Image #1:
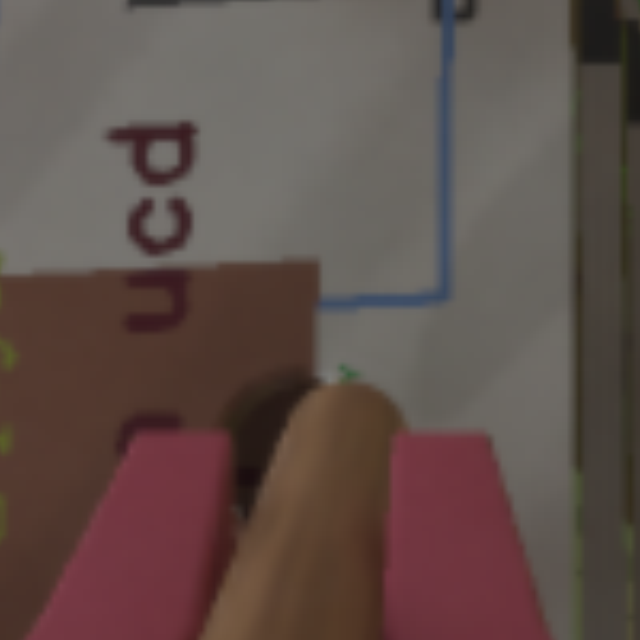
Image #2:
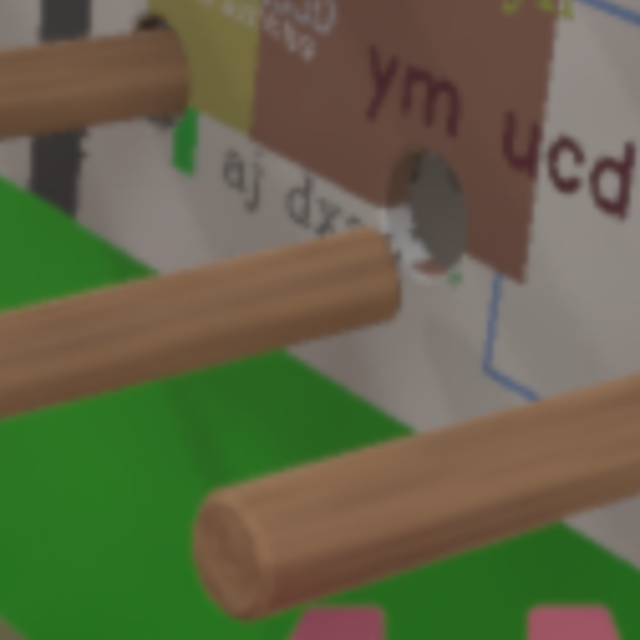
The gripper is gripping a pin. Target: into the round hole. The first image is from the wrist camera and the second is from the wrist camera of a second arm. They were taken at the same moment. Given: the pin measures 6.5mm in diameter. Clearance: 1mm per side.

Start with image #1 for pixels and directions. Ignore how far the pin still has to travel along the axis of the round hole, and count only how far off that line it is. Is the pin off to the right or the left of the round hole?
It's off to the right.
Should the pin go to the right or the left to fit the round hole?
It should go to the left.
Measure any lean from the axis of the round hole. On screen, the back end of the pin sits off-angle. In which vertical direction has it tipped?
Down
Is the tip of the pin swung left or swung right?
It's swung left.
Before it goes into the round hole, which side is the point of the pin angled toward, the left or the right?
It's angled toward the left.
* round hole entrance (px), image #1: [291, 454]
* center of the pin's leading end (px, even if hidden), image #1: [347, 442]
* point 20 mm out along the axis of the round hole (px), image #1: [176, 369]
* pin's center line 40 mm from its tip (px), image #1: [306, 598]
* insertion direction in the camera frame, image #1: [0.22, 0.40, 0.89]
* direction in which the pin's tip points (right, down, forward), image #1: [0.00, 0.07, 1.00]
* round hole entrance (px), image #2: [421, 214]
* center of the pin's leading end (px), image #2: [388, 271]
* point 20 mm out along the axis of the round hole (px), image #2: [173, 265]
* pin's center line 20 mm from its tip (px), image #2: [92, 343]
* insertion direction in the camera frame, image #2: [0.72, -0.11, 0.68]
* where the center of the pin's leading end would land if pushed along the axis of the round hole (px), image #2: [416, 265]
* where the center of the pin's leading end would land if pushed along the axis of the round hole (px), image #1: [359, 452]
